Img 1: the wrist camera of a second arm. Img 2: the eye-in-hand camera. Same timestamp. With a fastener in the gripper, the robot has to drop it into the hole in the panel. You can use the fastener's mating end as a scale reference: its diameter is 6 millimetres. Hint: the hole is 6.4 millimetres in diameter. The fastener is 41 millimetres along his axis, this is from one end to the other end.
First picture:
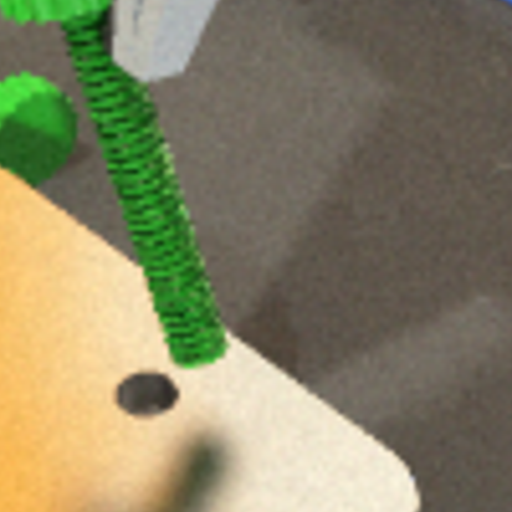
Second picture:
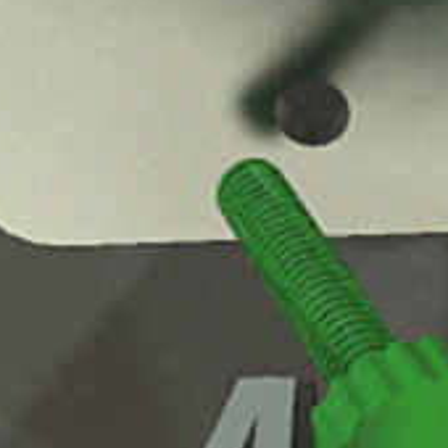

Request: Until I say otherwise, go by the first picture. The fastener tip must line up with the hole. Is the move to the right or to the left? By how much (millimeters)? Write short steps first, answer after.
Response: Leading end at [200, 353], hole at [146, 394]
Gap along the axis ≈ 7.2 mm
Pushed straight in, it lands at [204, 404]
Its miss has a component of 56.8 px to the right
Scale that way ≈ 10.13 px/mm
Offset = 56.8 / 10.13 = 5.6 mm
Answer: 5.6 mm left
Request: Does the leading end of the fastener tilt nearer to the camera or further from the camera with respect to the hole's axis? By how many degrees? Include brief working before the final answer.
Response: If it were straight, the fastener would be seen about 45° from end-on
It's seen about 63° from end-on
Its back end leans 63 - 45 = 18° further from the camera, so its leading end points nearer to the camera
Answer: 18° nearer
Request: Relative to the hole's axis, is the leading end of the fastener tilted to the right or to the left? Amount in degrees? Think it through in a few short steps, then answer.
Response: Leading end at [200, 353]
30 mm back along its center line: [105, 57]
If it were straight, that would be at [182, 101]
The difference has a component of 73.0 px to the left
At about 11.86 px/mm, that's 73.0 / 11.86 = 6.2 mm
Its back end leans asin(6.2 / 30) = 12° that way, so its leading end points to the right
Answer: 12° right
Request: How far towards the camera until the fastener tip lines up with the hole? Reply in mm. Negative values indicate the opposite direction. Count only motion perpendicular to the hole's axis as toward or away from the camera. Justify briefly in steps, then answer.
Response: The first picture: leading end at [200, 353], hole at [146, 394]
The second picture: leading end at [248, 188], hole at [312, 113]
Let g be the gap along the axis, d the offset away from the first picture's camera, and s the offset to the right in the first picture
s ≈ 5.6 mm
In the first picture it looks 3.4 mm out along the axis: 0.69 g + 0.73 d - 0.02 s = 3.4
In the second picture it looks -4.4 mm across the axis (right is positive): 0.88 d - 0.48 s = -4.4
Solving: g = 7.1 mm, d = -1.9 mm
Answer: -1.9
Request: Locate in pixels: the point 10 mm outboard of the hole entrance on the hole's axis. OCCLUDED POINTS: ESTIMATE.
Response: [138, 322]
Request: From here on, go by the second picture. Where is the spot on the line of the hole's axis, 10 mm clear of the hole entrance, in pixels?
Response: [306, 167]
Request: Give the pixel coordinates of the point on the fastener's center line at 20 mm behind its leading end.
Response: [328, 310]
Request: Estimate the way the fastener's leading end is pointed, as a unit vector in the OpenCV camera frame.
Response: [-0.33, -0.41, 0.85]
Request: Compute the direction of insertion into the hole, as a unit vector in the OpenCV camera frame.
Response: [0.04, -0.42, 0.90]
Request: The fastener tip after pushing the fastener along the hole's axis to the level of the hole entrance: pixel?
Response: [255, 148]
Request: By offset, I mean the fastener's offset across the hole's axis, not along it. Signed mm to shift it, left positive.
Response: -4.3 mm
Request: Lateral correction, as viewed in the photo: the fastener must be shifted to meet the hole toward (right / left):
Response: Right
